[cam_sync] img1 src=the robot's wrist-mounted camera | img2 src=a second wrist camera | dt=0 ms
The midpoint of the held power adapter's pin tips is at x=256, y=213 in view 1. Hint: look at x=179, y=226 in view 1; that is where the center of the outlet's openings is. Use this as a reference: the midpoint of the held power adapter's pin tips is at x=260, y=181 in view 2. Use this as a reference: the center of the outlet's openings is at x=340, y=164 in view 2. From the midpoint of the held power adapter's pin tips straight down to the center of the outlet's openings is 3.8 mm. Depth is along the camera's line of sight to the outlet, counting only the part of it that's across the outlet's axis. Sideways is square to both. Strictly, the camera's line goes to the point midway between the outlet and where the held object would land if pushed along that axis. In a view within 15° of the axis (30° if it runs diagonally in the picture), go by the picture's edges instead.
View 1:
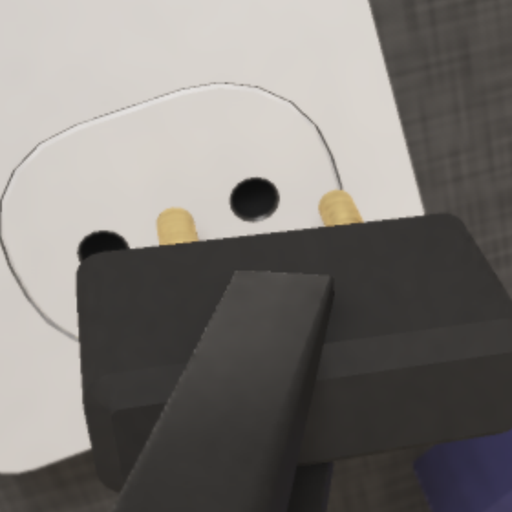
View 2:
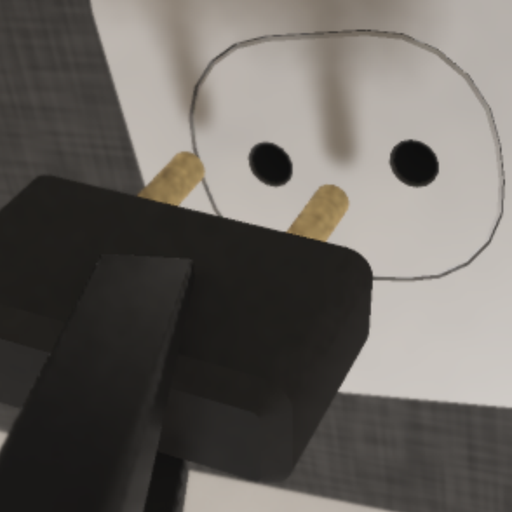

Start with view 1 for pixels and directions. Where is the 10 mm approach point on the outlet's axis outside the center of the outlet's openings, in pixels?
x=190, y=268
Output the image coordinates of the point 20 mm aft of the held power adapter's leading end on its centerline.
x=284, y=298
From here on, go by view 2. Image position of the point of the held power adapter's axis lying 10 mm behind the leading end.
x=226, y=223
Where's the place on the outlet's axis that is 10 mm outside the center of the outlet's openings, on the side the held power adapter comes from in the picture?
x=307, y=202
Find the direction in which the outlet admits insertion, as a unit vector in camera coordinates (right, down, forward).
[0.39, -0.58, 0.72]
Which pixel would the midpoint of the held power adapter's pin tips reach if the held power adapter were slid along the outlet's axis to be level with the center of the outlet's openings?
x=273, y=167
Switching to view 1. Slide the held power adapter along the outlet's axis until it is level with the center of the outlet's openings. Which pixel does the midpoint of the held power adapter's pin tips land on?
x=250, y=198
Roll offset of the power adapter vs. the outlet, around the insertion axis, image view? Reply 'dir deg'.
cw 14
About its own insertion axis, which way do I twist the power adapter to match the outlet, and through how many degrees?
Counterclockwise, through 14 degrees.
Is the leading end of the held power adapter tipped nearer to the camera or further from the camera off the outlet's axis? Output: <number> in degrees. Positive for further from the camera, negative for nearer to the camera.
2
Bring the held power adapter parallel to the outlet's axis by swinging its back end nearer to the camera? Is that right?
no
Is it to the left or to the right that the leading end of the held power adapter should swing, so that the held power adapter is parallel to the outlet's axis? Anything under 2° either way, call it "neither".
neither
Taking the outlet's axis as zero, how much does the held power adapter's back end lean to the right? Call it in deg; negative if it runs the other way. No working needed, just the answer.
-1
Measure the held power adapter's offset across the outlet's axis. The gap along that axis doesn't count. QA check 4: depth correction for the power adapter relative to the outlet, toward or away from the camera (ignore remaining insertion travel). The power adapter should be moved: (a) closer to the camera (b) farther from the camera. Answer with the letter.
b
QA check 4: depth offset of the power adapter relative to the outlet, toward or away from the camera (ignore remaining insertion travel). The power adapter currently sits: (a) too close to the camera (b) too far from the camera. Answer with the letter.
a
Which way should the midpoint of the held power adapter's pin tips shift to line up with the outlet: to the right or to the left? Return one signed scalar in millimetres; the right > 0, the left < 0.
-9.1
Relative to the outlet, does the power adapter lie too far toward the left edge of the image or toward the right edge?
It lies too far toward the right edge.
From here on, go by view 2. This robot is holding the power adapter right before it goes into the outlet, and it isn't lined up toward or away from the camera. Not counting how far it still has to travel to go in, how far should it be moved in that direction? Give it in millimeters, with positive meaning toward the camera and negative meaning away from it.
+7.1 mm
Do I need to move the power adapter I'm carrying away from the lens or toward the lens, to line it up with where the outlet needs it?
I need to move it toward the lens.
